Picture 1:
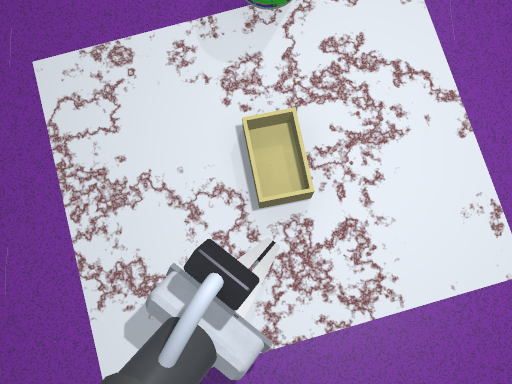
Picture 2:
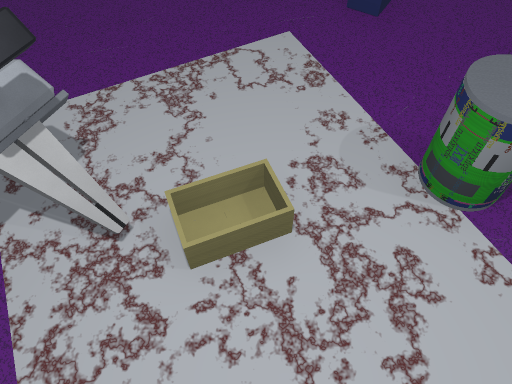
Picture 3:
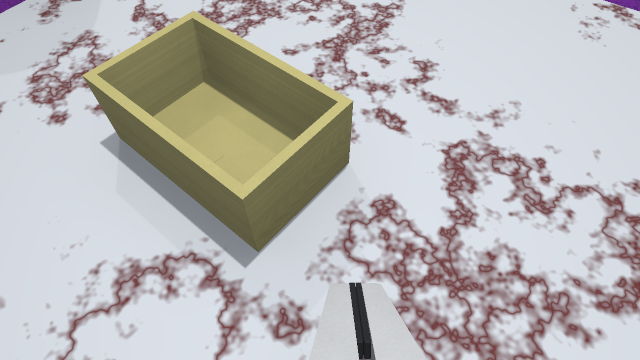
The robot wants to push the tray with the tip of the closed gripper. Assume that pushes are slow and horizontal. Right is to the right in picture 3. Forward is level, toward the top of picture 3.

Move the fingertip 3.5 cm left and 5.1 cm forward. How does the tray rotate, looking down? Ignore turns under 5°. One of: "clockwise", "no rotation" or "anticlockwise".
no rotation

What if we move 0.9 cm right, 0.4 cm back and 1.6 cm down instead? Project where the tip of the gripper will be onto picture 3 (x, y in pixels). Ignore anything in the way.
(379, 317)

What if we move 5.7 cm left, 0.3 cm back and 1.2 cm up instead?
(166, 284)

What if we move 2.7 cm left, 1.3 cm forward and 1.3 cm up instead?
(270, 234)
